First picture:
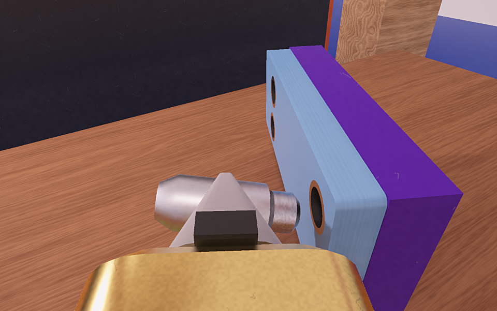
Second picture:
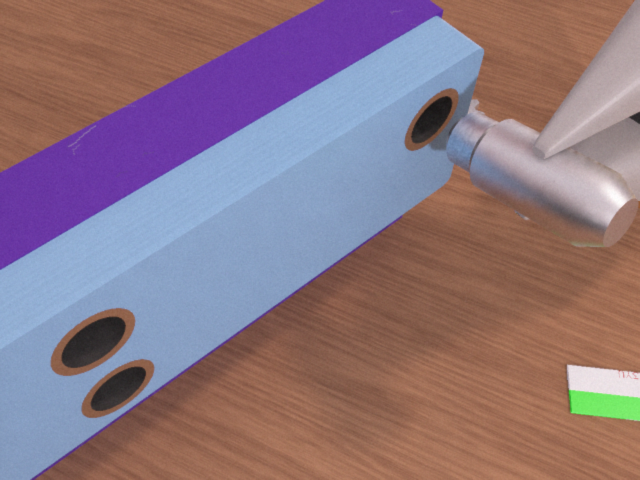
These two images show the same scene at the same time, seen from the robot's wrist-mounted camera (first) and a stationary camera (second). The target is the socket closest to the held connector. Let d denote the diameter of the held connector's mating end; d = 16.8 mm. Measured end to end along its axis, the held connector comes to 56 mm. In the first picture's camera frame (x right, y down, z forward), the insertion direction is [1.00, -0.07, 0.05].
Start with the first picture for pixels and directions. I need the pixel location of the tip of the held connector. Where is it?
(295,213)
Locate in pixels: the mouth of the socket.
(316,207)
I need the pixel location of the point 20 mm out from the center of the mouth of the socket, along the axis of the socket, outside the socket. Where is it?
(269,211)
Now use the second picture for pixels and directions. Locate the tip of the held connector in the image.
(459,134)
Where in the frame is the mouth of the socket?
(431,120)
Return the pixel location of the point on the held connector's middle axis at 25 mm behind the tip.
(526,170)
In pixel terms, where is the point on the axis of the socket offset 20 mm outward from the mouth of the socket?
(479,159)
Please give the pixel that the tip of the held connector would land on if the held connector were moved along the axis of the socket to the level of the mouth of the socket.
(437,116)
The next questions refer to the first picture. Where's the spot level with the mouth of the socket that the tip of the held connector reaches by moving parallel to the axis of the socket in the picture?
(317,211)
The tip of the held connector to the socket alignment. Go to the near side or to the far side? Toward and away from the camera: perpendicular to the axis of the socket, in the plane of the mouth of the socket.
Far side
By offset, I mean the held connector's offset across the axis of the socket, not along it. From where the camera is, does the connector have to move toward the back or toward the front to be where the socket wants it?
back
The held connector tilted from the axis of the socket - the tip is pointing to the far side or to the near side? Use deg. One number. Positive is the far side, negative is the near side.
9.8
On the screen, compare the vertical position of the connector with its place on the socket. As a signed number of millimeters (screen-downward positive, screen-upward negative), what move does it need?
-2 mm
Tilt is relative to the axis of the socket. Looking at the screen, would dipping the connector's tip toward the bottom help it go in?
No
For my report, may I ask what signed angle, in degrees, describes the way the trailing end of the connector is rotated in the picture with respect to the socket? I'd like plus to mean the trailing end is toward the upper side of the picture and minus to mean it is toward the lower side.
+9.6°
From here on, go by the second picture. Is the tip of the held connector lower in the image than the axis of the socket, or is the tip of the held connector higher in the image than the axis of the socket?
Higher
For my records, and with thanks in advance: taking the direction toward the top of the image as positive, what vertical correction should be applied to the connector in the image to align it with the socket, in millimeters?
-2 mm
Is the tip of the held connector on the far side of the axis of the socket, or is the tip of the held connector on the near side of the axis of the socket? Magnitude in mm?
1 mm to the far side
